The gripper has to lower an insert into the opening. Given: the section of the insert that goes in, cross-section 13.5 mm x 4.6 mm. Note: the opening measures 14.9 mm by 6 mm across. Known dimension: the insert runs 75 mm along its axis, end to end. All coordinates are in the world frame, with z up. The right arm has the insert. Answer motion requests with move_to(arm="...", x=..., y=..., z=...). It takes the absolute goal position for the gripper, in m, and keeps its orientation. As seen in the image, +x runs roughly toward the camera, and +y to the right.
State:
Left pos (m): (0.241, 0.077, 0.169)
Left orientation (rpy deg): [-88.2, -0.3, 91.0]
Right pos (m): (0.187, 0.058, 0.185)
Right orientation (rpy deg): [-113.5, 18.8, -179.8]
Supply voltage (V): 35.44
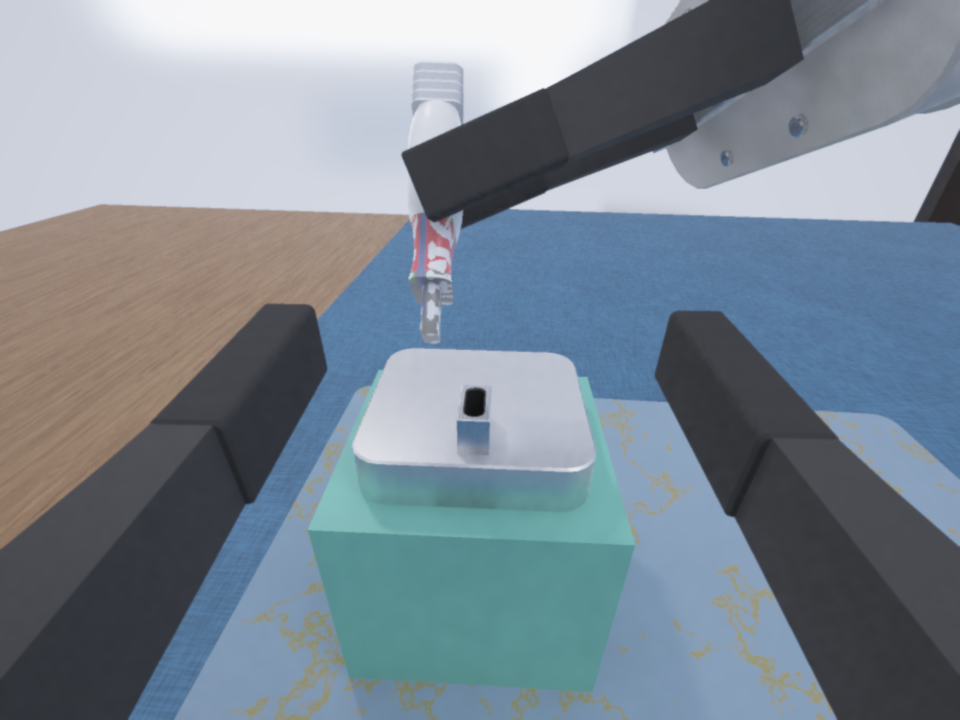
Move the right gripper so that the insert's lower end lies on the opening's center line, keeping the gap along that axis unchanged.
move_to(arm="right", x=0.176, y=0.069, z=0.185)
